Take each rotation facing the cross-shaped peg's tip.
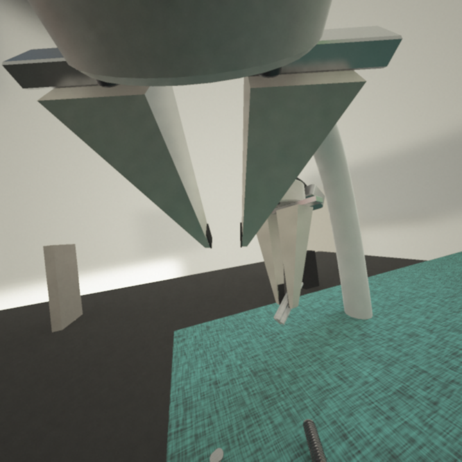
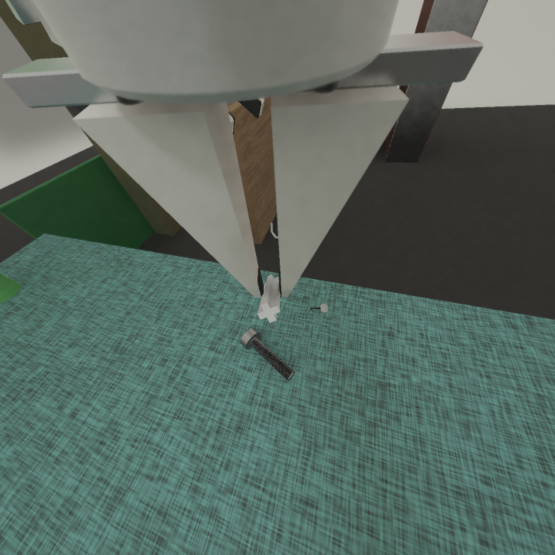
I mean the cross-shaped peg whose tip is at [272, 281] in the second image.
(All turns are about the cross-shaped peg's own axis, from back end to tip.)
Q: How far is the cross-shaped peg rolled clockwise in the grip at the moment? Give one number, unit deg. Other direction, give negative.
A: 22
